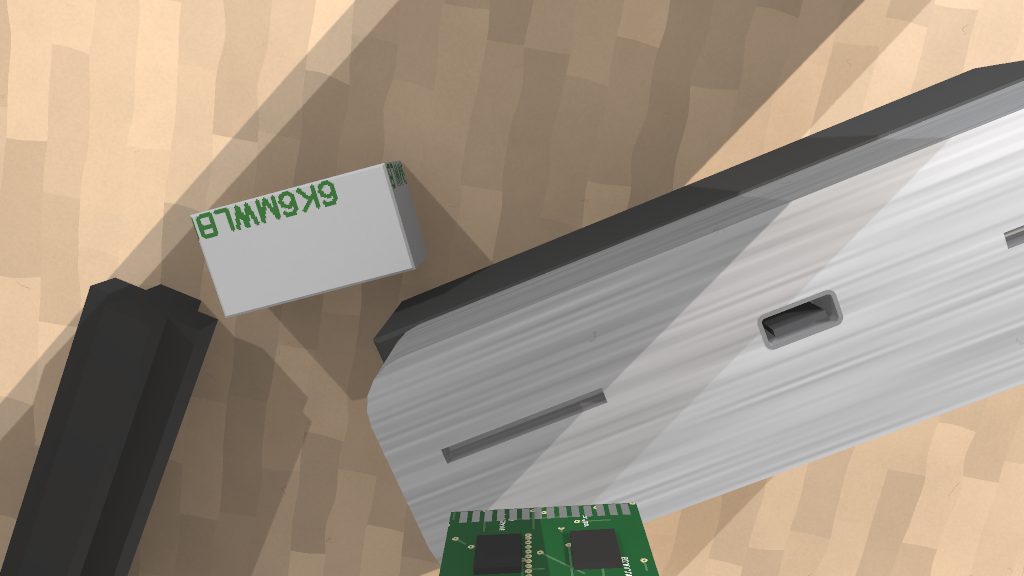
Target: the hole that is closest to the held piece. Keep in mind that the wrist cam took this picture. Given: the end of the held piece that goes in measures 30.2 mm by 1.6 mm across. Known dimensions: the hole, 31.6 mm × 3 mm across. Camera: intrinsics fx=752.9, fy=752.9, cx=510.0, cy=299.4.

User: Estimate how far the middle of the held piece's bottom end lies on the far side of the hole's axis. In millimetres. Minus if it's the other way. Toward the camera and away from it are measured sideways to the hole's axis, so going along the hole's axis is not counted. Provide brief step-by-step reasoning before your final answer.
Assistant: Tip at (543, 511), hole at (523, 426)
Gap along the axis ≈ 16.0 mm
Pushed straight in, it lands at (541, 469)
Its miss has a component of 44.0 px away from the camera
Scale that way ≈ 5.12 px/mm
Offset = 44.0 / 5.12 = 8.6 mm
Answer: 8.6
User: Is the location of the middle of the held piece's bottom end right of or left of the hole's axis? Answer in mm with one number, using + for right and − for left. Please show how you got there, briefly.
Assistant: Tip at (543, 511), hole at (523, 426)
Gap along the axis ≈ 16.0 mm
Pushed straight in, it lands at (541, 469)
Its miss has a component of 16.0 px right
Scale that way ≈ 5.45 px/mm
Offset = 16.0 / 5.45 = 2.9 mm
Answer: 2.9
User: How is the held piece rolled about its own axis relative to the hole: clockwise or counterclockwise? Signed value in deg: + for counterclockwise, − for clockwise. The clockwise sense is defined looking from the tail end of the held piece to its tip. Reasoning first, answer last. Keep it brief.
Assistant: Across its tip, its midline runs from (451, 515) to (635, 506)
Matched to the hole, that would run from (458, 542) to (630, 478)
So it's rolled about 19° clockwise
Answer: -19
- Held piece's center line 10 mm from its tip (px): (545, 542)
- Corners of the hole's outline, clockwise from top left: (440, 449), (601, 387), (607, 402), (447, 463)
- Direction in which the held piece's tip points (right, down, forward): [0.01, -0.20, 0.98]
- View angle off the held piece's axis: 27°
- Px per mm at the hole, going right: 5.5
